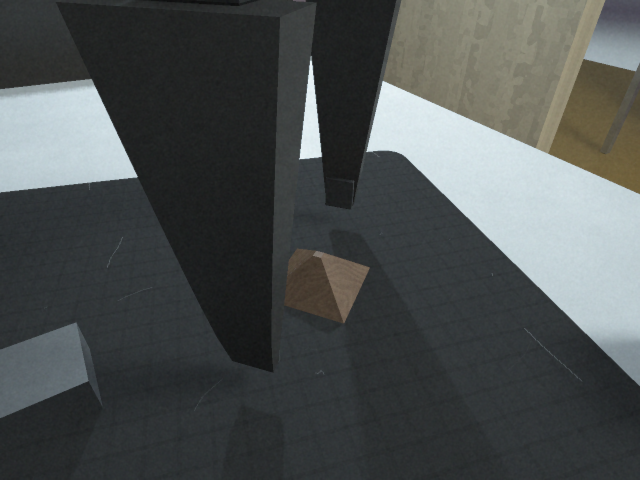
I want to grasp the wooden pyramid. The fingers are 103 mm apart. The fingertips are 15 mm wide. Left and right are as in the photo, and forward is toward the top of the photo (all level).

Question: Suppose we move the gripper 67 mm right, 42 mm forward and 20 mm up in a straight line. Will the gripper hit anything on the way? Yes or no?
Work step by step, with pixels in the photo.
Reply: Path of the gripper's tip: (307, 265) to (441, 182)
Height above the table: 9 mm to 29 mm
Nothing is in the way.
Answer: No
